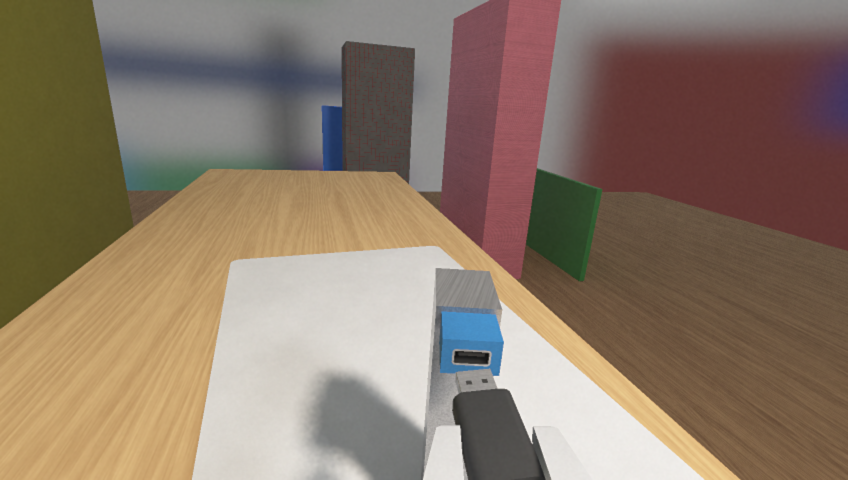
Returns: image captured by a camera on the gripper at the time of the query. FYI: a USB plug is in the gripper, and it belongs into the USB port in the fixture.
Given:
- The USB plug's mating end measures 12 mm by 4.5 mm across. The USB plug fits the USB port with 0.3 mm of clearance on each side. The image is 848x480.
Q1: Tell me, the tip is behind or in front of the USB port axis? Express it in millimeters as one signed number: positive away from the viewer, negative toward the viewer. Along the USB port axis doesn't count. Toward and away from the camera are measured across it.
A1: 1

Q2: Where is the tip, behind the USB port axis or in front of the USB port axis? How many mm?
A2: Behind, 1 mm

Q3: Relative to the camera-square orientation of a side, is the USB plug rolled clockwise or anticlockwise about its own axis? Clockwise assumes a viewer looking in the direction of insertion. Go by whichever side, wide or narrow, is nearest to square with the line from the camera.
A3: Clockwise

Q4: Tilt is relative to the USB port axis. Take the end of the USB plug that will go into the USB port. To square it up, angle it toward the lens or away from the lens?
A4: Away from the lens

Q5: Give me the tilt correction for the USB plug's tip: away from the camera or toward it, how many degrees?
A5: Away from the camera, 6°

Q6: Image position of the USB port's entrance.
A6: [471, 357]

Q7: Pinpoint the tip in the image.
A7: [472, 374]

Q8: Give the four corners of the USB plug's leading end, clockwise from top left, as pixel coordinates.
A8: [455, 371], [490, 368], [489, 378], [455, 381]

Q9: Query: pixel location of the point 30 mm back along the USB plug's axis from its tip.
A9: [497, 451]

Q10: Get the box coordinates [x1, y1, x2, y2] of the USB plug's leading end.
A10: [455, 368, 490, 381]

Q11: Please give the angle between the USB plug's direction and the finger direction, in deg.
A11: 12 deg

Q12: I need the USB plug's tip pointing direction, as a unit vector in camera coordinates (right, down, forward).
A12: [-0.14, -0.41, 0.90]

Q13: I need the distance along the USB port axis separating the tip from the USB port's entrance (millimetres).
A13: 9 mm

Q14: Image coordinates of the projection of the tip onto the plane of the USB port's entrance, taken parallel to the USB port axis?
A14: [470, 359]

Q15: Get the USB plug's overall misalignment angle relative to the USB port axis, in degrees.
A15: 9 deg
